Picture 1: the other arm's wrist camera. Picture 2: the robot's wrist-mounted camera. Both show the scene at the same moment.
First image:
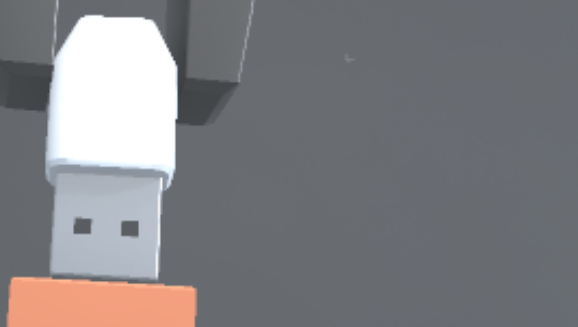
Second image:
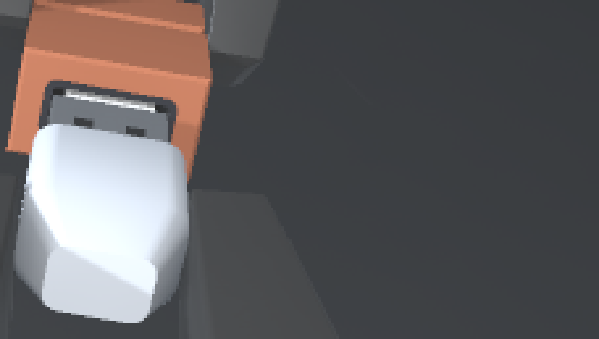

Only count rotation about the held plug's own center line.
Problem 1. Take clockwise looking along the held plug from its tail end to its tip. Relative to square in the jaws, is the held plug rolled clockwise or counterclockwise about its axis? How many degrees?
6° clockwise
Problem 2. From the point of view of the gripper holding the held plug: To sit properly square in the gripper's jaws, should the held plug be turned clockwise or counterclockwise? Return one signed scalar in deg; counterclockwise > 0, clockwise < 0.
6
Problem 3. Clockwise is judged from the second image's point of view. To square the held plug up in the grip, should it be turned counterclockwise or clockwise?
counterclockwise
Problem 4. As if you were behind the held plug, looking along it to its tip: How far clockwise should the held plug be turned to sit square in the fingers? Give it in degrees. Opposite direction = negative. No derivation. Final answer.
-6
